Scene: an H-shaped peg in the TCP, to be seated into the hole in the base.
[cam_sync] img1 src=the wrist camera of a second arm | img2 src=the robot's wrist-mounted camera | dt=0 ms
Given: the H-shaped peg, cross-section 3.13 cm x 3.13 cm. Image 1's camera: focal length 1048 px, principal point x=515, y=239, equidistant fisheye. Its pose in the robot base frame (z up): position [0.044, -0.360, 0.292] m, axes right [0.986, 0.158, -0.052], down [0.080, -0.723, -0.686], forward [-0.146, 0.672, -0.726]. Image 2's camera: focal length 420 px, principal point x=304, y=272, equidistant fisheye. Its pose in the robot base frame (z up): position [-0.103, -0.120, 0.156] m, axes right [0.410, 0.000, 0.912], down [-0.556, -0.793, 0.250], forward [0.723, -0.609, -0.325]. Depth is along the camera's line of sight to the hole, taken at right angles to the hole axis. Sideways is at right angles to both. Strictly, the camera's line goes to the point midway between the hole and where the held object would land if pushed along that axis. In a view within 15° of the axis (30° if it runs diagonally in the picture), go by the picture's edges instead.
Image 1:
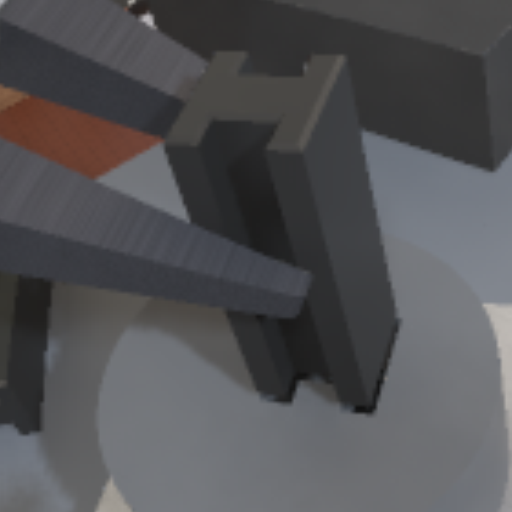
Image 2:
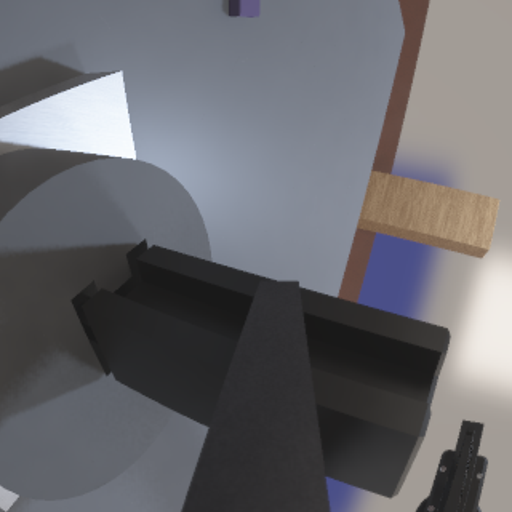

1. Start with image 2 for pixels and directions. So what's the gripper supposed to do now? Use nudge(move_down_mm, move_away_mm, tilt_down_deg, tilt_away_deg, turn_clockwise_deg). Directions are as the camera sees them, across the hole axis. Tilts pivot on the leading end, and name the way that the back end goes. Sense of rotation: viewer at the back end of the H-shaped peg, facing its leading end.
nudge(-0.3, -0.5, 0, 0, 0)
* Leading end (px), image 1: x=329, y=355
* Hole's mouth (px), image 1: x=331, y=359
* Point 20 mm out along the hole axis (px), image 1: x=317, y=312
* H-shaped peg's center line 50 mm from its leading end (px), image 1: x=291, y=227
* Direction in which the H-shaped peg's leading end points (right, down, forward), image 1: [0.05, 0.69, 0.73]
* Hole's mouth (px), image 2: x=124, y=308
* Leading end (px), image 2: x=130, y=312
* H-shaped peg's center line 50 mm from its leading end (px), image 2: x=272, y=368
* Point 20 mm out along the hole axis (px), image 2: x=172, y=329
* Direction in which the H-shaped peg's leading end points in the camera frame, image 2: [-0.91, -0.25, 0.32]
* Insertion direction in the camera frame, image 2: [-0.91, -0.25, 0.33]
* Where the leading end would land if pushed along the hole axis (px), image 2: x=124, y=310
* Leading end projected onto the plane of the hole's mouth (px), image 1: x=330, y=360
